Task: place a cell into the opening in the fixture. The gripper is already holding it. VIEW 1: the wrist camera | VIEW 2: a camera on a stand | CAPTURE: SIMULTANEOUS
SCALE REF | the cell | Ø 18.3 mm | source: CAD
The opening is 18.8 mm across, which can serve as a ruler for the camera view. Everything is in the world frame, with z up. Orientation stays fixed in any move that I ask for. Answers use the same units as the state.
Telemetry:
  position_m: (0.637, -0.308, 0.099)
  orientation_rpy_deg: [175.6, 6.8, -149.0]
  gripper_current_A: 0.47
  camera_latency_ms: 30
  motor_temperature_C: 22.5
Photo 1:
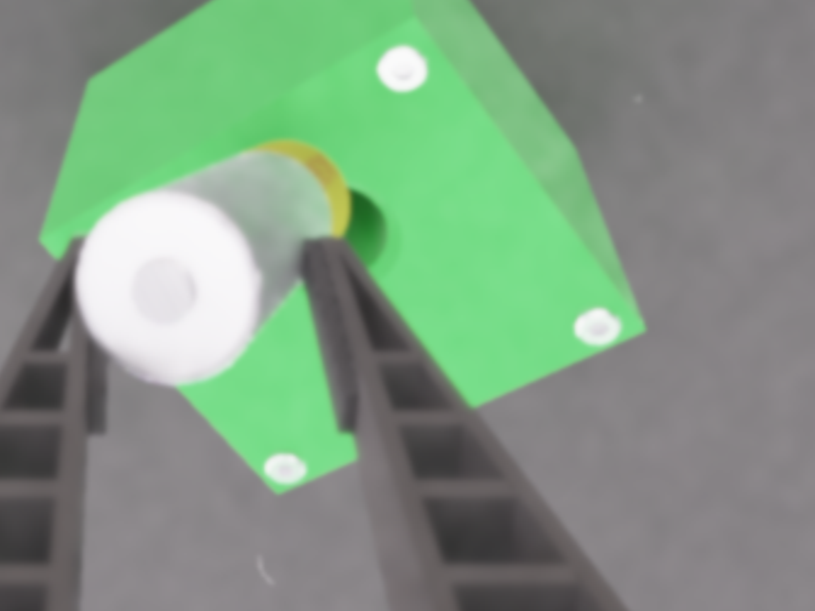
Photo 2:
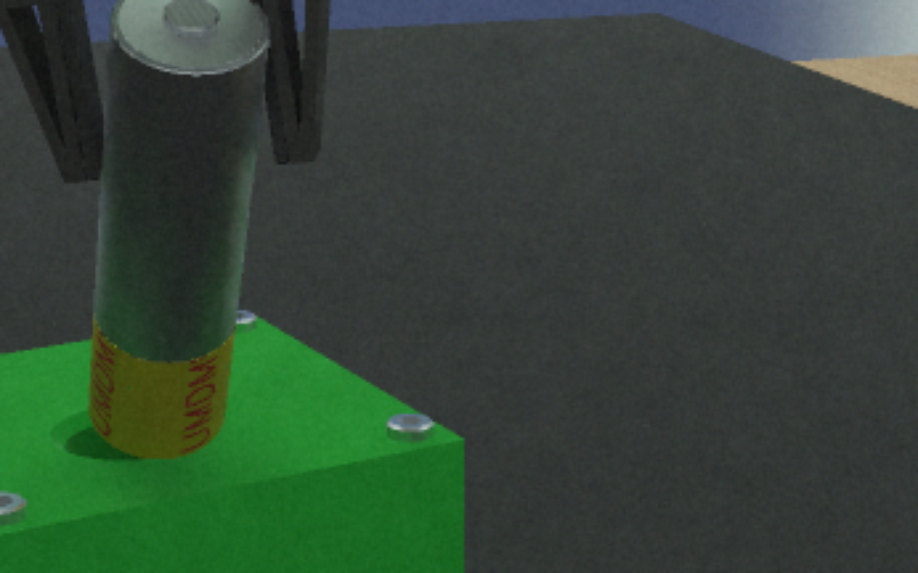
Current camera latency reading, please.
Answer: 30 ms
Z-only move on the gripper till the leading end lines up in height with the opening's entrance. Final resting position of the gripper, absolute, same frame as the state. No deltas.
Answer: (0.637, -0.308, 0.091)
